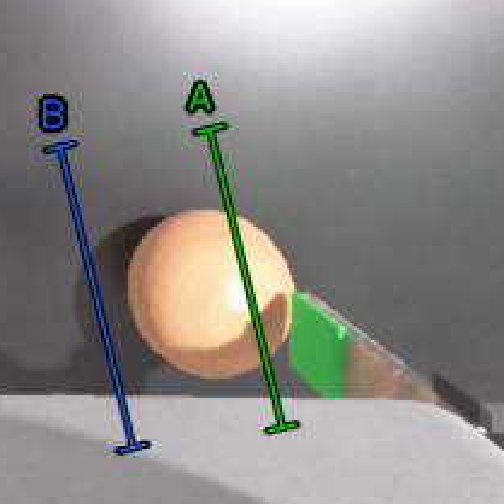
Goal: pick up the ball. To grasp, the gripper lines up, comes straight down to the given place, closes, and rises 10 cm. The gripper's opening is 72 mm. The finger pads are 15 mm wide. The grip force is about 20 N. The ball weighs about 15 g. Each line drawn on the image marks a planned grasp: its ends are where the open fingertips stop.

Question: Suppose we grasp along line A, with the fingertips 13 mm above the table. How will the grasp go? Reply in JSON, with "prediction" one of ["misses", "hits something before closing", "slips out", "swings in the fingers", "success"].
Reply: {"prediction": "success"}
